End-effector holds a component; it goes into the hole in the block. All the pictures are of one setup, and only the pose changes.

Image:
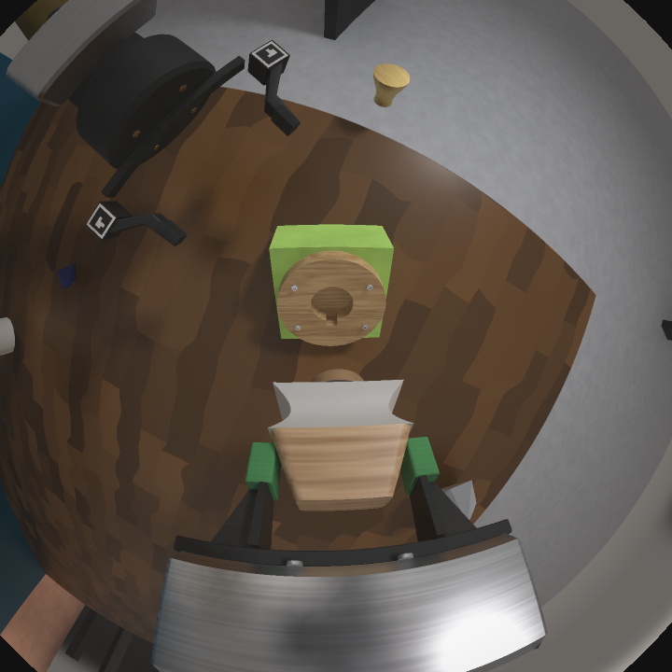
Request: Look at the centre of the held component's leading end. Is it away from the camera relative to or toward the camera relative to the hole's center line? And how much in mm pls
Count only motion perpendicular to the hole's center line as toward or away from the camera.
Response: 0.0 mm

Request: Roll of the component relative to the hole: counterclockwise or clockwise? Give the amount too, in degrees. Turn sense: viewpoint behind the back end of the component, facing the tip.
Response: 0 deg

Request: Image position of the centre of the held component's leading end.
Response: (336, 386)

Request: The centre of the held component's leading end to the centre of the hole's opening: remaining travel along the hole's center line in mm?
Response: 67.4 mm

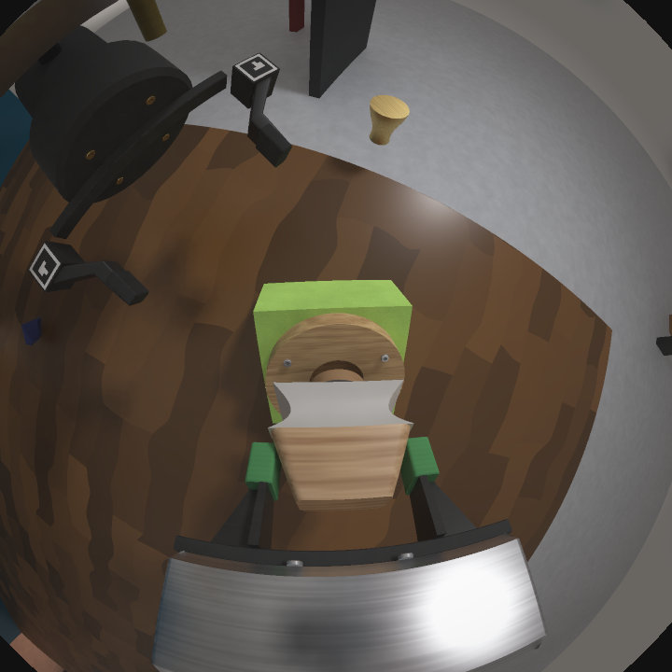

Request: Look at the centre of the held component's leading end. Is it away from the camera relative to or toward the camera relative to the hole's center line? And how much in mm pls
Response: 2.3 mm toward

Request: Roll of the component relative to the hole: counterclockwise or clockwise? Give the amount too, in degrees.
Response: 0 deg

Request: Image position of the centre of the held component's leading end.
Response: (336, 386)

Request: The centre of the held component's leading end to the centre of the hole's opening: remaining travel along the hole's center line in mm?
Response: 5.3 mm

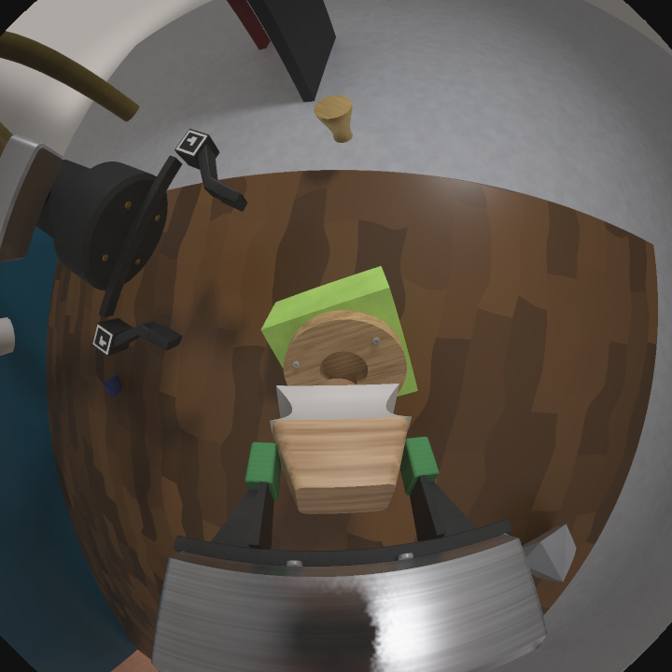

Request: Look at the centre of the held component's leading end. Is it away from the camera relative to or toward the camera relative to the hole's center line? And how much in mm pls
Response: 0.6 mm toward

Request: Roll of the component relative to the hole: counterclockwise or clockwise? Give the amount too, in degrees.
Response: 22 deg clockwise

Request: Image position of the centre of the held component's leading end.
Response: (336, 398)

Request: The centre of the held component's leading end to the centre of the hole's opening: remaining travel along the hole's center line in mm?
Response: 24.0 mm

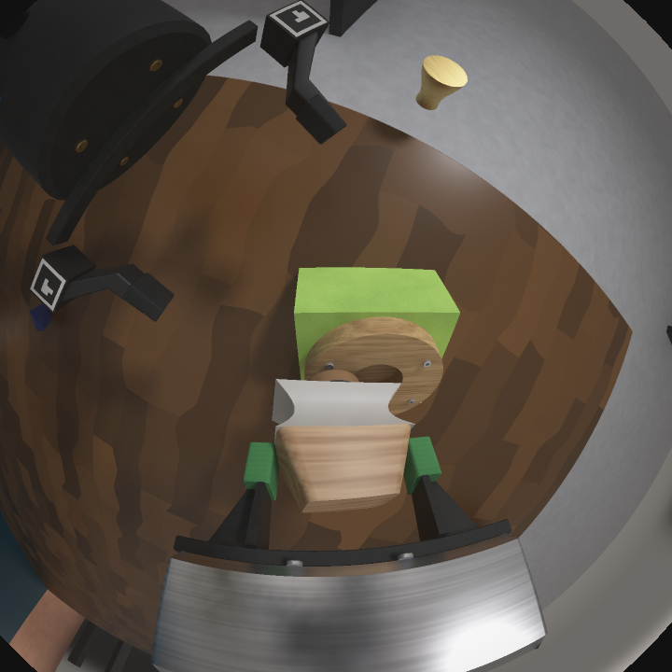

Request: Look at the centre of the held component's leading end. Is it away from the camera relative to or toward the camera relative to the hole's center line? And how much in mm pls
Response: 4.8 mm toward

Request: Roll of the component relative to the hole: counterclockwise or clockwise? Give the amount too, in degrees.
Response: 11 deg clockwise

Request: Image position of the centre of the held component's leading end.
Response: (331, 386)

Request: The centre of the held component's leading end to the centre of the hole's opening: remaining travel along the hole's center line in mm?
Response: 3.0 mm

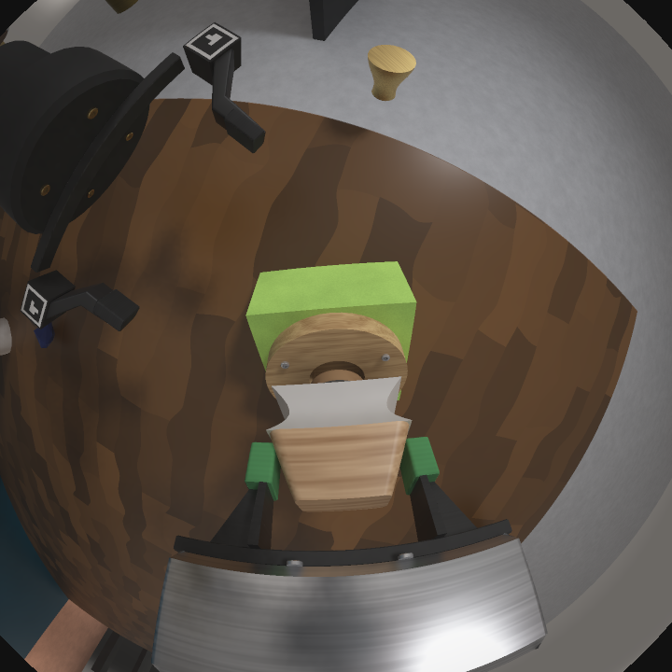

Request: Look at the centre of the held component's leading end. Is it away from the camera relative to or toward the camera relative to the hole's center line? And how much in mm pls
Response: 0.0 mm

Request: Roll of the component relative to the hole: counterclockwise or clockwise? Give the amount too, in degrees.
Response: 0 deg

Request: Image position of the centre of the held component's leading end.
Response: (337, 386)

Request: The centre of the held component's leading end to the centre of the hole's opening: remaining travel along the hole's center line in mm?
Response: 4.7 mm

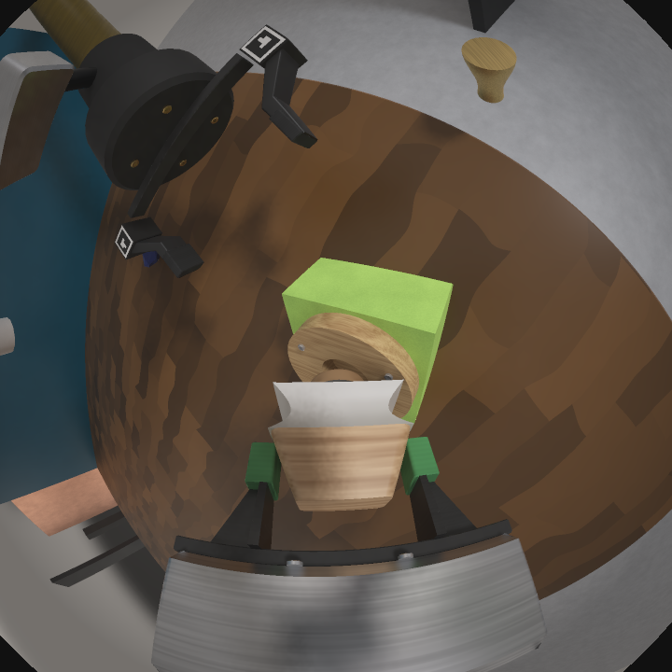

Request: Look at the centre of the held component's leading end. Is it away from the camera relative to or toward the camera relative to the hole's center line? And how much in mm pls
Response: 3.6 mm toward

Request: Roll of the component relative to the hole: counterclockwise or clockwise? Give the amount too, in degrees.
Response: 8 deg clockwise

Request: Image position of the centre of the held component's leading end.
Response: (336, 386)

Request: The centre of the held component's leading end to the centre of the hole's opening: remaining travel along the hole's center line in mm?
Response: 8.4 mm

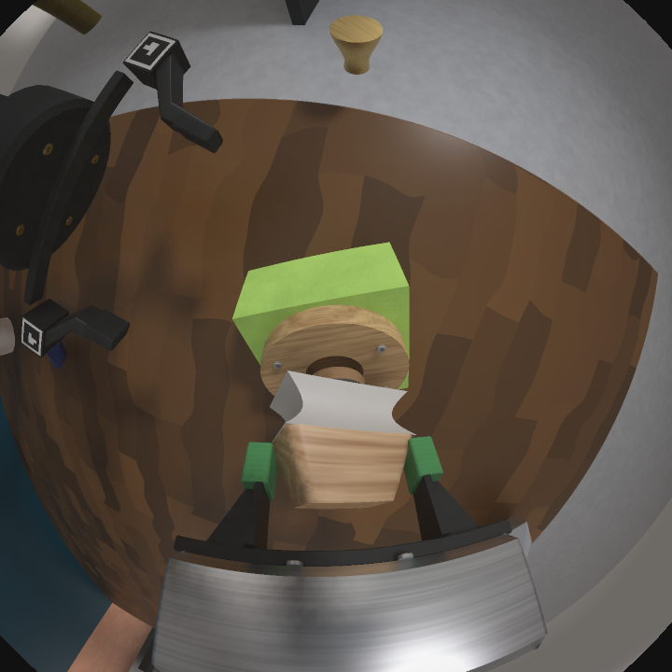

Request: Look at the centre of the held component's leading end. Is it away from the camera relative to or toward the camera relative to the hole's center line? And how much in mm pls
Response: 2.3 mm away

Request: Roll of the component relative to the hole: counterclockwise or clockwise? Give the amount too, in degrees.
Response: 34 deg clockwise

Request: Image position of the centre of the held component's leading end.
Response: (335, 382)

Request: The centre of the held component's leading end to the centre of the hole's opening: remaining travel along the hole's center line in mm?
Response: 3.0 mm

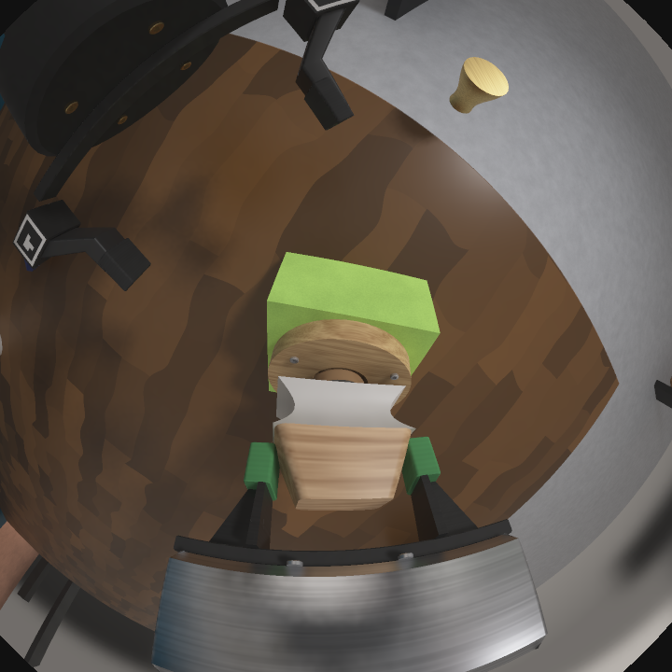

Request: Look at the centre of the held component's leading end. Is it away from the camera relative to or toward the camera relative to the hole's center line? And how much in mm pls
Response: 1.2 mm toward

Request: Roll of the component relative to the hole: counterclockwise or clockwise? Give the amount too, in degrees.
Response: 1 deg clockwise

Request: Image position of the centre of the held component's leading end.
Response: (336, 386)

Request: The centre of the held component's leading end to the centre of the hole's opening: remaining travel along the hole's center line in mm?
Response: 2.3 mm
